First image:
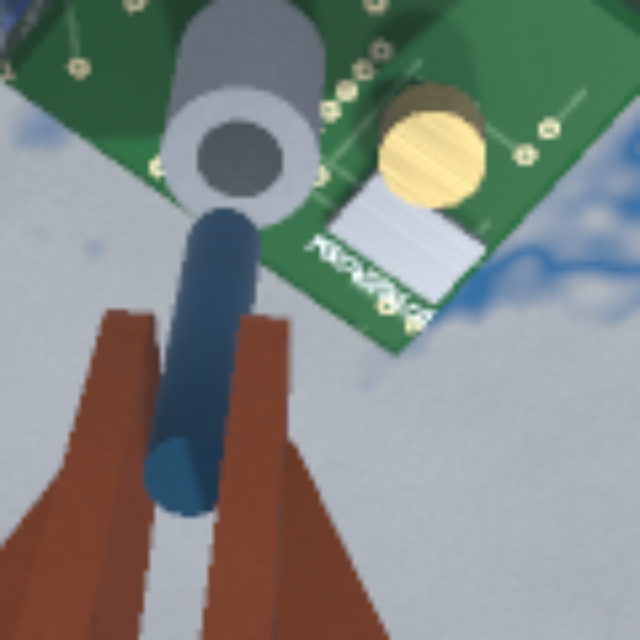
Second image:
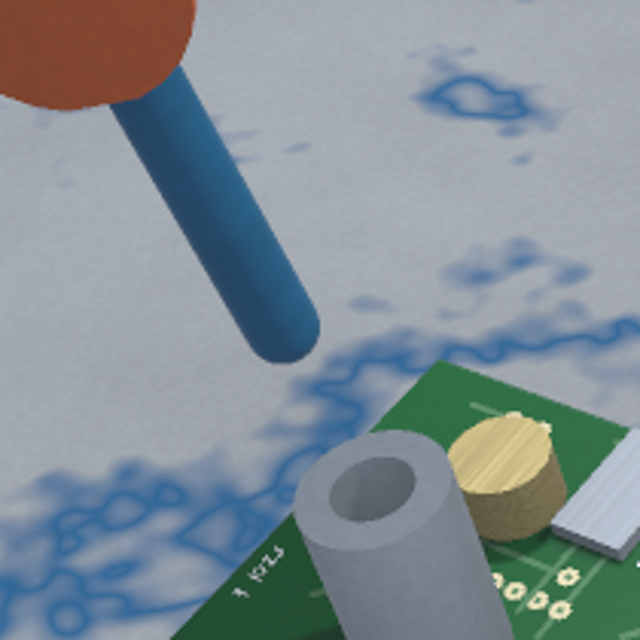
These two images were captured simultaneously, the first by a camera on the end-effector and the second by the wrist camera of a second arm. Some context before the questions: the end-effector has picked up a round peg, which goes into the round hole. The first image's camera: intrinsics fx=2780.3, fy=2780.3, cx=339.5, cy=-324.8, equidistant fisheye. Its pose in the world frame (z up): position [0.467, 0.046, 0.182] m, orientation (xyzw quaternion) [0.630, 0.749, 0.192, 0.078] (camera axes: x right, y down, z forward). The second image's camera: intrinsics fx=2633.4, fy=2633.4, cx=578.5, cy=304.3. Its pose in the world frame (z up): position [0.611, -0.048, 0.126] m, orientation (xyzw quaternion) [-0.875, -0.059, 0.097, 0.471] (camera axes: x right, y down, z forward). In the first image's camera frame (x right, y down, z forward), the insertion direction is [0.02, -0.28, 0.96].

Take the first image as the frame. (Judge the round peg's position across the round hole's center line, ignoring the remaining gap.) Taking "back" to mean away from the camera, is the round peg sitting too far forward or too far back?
too far forward
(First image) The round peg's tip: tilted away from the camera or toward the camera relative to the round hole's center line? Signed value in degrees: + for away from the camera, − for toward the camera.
+6
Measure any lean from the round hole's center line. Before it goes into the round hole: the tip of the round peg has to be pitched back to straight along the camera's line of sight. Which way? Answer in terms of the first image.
Toward the lens
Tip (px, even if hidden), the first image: (226, 231)
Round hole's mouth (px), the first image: (240, 159)
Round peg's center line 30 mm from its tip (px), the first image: (193, 442)
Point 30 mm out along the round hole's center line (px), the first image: (211, 394)
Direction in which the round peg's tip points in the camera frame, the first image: [0.02, -0.17, 0.98]
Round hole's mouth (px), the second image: (372, 489)
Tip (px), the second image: (297, 352)
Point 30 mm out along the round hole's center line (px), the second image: (224, 120)
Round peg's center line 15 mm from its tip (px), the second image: (191, 168)
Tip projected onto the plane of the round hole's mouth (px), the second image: (354, 494)
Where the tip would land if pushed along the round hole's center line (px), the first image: (237, 143)
